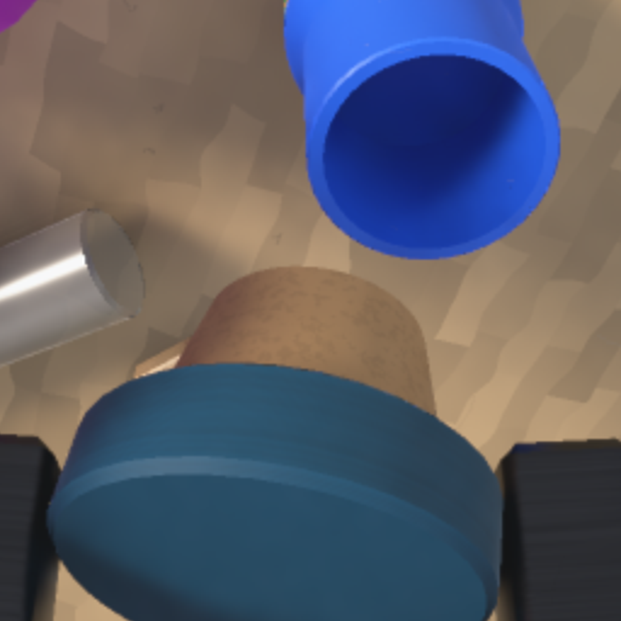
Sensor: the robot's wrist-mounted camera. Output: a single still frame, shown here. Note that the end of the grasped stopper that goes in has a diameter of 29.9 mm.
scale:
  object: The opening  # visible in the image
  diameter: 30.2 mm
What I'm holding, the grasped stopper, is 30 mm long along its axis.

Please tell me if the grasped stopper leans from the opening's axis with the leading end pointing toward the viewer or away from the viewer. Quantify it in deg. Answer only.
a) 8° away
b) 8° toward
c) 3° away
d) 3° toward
b
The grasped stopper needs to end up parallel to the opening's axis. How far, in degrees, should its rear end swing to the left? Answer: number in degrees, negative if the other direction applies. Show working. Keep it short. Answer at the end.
Leading end at [314, 343]
30 mm back along its center line: [265, 589]
If it were straight, that would be at [320, 565]
The difference has a component of 61.9 px to the left
At about 11.2 px/mm, that's 61.9 / 11.2 = 5.5 mm
Its rear end leans asin(5.5 / 30) = 11° that way, so its leading end points to the right
Answer: -11
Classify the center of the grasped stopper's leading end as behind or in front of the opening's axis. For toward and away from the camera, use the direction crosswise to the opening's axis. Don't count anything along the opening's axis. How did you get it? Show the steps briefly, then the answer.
Leading end at [314, 343], opening at [435, 157]
Gap along the axis ≈ 31.6 mm
Pushed straight in, it lands at [309, 188]
Its miss has a component of 14.2 px away from the viewer
Scale that way ≈ 6.34 px/mm
Offset = 14.2 / 6.34 = 2.2 mm
Answer: Behind
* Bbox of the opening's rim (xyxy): [323, 54, 545, 248]
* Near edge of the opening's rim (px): [425, 55]
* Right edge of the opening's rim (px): [545, 141]
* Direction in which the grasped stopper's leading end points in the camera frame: [0.17, -0.60, 0.78]
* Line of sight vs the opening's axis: 32°
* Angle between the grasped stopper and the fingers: 12°
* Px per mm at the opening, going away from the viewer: 6.4
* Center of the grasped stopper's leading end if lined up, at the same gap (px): [471, 306]
